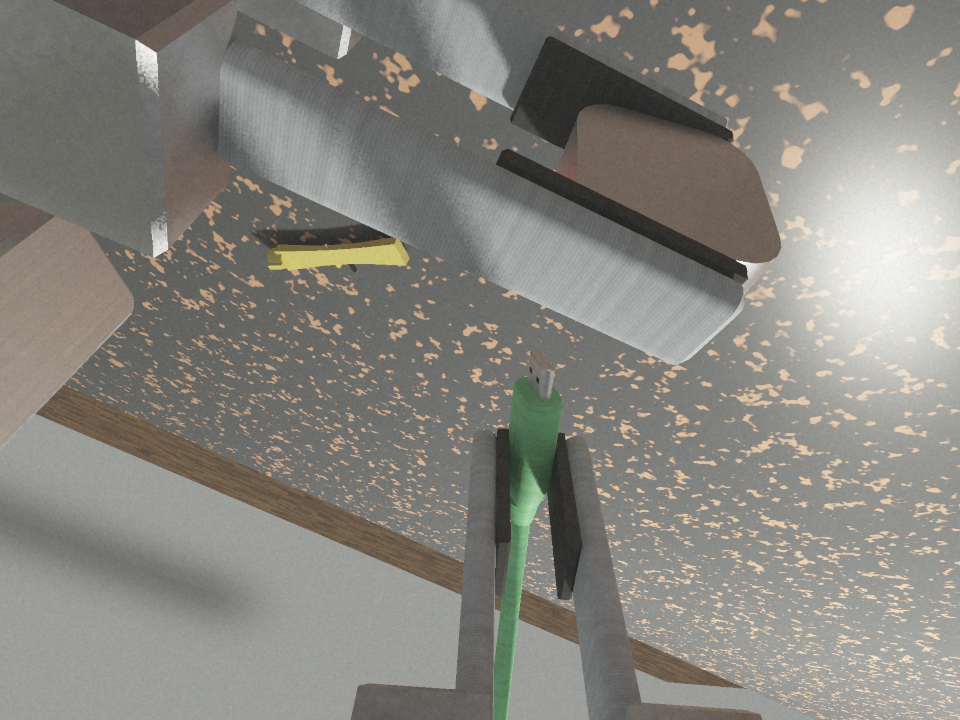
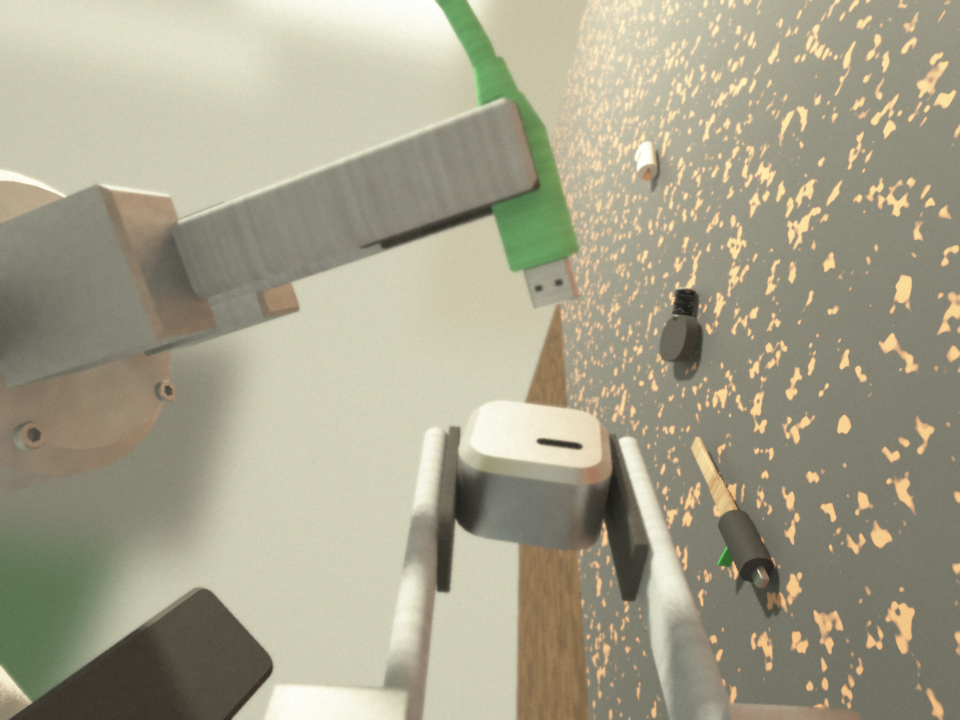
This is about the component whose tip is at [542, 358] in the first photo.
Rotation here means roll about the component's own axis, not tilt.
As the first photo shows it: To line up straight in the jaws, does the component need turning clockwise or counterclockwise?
Clockwise

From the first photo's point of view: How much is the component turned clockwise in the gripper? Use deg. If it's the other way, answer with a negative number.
-18
